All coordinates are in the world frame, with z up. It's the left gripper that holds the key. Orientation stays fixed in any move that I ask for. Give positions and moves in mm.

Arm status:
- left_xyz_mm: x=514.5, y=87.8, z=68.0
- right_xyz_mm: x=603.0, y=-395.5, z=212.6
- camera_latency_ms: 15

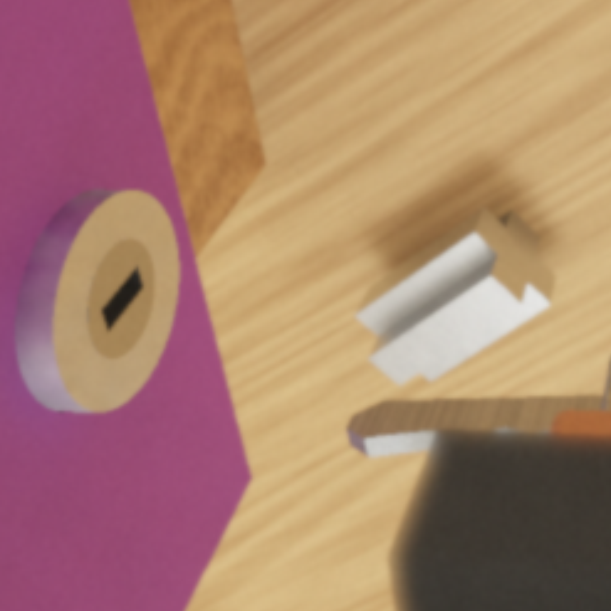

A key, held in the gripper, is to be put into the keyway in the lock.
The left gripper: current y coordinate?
87.8 mm
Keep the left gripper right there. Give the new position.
x=514.5, y=87.8, z=68.0
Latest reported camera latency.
15 ms
